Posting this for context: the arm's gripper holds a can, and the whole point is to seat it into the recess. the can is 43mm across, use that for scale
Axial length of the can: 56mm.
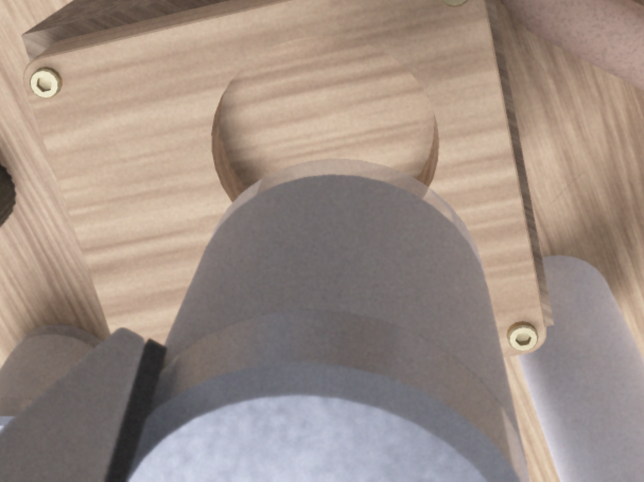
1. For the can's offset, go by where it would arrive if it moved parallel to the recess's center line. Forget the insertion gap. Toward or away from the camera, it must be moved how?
Toward the camera
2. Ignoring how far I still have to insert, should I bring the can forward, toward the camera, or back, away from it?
I should bring it forward.
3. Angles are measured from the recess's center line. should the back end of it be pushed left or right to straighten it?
right
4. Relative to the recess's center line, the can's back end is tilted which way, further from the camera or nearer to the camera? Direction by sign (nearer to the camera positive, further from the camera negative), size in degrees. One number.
1.1
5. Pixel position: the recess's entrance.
(323, 146)
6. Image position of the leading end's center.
(341, 283)
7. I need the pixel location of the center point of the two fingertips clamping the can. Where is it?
(321, 473)
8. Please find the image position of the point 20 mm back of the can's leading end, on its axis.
(334, 357)
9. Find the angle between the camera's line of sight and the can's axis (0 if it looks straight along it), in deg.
28.8
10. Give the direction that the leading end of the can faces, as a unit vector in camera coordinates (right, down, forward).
[0.12, -0.29, 0.95]
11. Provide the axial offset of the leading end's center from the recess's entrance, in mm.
53
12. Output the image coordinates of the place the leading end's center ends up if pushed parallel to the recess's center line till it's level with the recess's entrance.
(346, 156)
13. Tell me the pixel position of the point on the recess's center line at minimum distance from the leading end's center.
(311, 270)
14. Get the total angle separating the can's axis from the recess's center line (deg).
2.1
